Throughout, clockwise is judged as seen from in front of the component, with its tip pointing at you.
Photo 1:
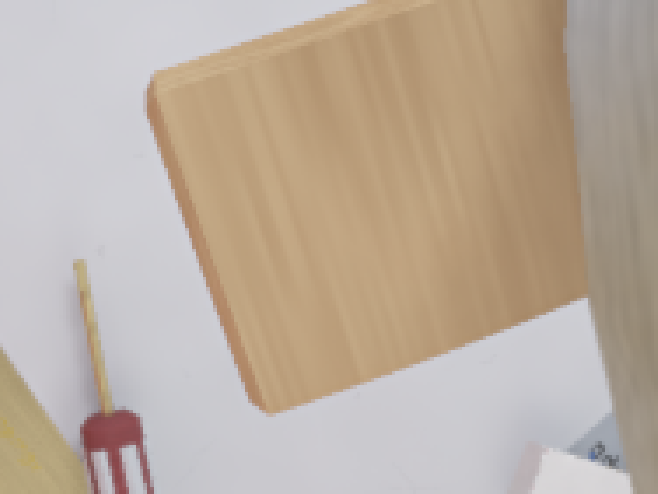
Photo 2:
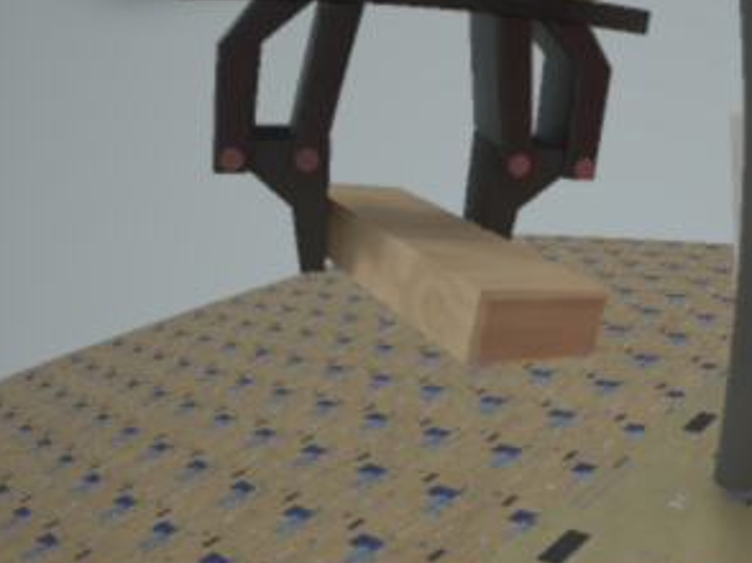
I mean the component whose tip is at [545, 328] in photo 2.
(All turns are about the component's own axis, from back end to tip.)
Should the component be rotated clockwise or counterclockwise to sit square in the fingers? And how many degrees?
counterclockwise, 7°
